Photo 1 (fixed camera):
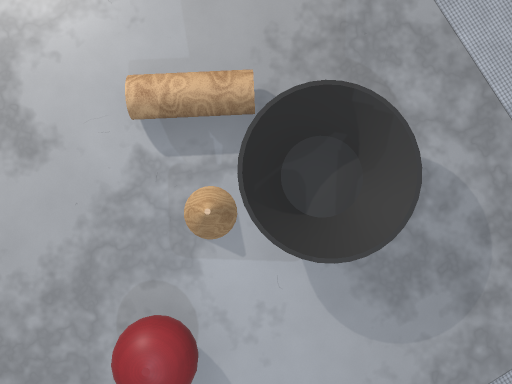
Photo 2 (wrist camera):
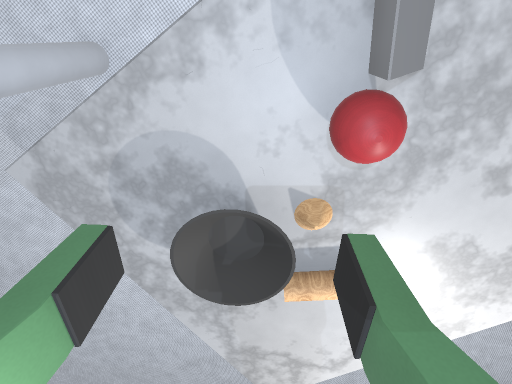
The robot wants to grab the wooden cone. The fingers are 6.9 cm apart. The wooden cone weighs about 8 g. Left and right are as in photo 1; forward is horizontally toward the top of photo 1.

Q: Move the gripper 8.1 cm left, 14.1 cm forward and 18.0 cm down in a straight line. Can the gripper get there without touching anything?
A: No
